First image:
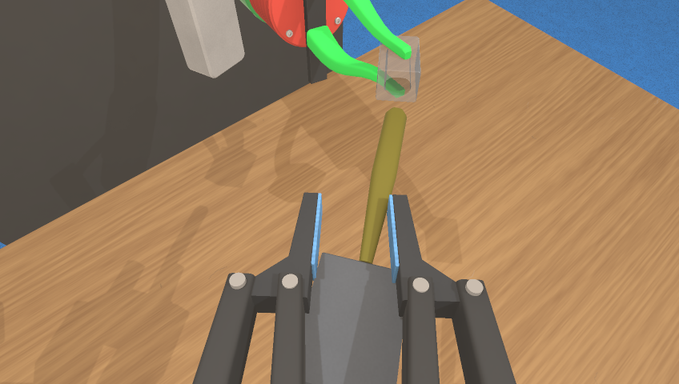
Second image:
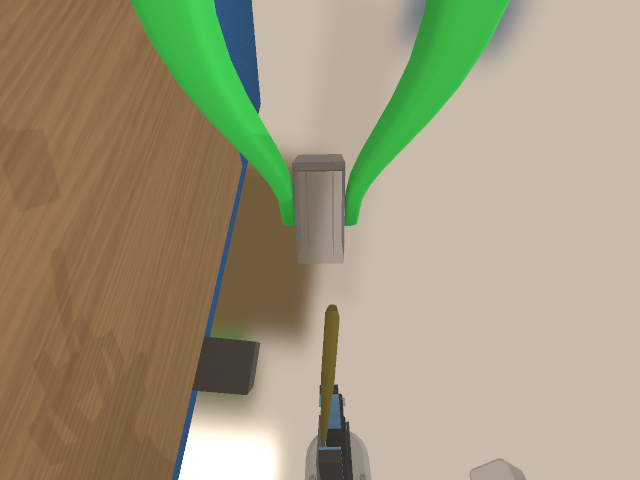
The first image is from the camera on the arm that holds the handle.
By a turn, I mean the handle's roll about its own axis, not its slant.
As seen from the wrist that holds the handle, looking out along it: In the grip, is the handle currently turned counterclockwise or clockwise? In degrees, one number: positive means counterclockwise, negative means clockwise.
-4
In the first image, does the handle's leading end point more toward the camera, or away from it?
away
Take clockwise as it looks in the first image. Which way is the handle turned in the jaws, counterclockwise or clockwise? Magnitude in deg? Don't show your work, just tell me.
clockwise, 4°
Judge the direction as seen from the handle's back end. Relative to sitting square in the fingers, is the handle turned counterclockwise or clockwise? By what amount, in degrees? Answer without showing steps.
clockwise, 4°
